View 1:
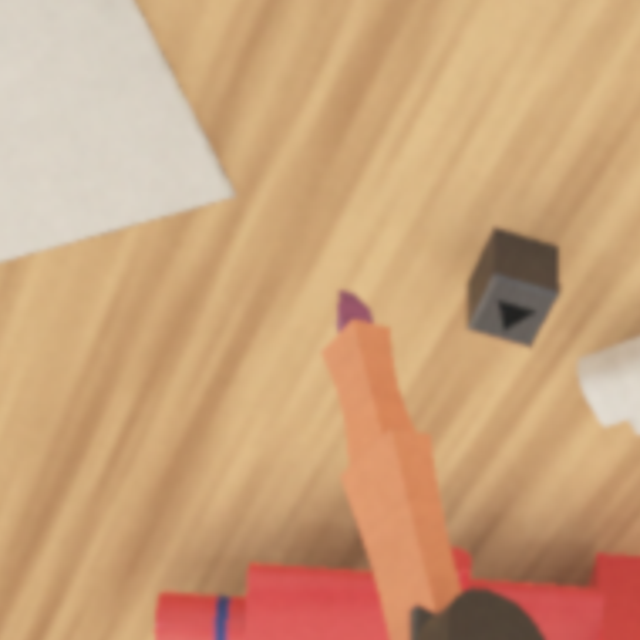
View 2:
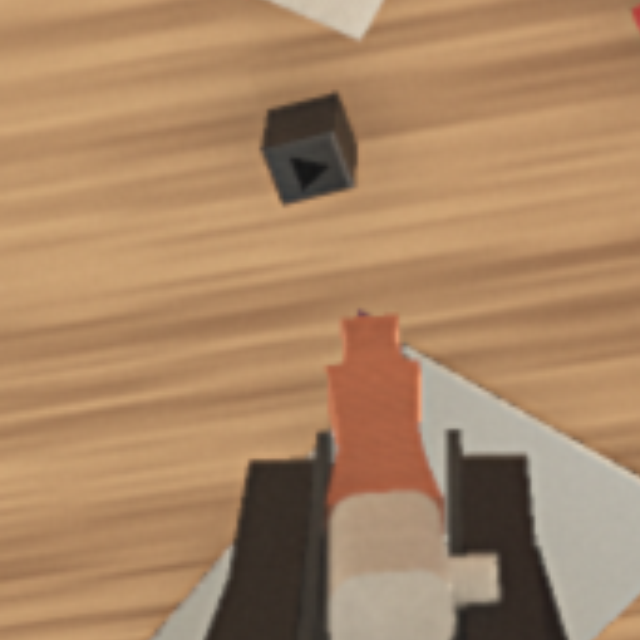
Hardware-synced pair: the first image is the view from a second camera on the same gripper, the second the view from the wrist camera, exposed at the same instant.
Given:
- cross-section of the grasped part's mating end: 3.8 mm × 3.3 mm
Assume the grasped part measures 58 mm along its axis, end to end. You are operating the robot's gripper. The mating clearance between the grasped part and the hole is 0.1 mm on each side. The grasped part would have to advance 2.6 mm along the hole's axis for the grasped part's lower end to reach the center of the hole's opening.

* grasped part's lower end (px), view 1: (343, 293)
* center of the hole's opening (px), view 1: (513, 314)
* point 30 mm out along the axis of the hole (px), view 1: (517, 540)
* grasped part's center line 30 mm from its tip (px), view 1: (413, 569)
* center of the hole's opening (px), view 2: (307, 171)
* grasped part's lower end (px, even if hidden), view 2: (369, 320)
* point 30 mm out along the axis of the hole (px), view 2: (278, 382)
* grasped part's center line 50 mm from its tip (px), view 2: (387, 557)
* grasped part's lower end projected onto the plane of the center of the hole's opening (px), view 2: (370, 303)
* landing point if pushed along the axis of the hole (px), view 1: (344, 276)
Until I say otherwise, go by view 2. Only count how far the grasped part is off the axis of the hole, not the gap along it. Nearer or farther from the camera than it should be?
farther
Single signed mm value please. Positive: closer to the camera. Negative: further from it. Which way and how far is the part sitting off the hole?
-15.3
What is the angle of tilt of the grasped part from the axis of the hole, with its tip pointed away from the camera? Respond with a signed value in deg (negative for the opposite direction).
21
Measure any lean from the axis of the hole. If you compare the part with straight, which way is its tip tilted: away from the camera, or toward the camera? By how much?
Away from the camera, 21 degrees
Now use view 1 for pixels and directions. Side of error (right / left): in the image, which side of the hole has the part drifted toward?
Left
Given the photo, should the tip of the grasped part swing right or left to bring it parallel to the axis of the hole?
right
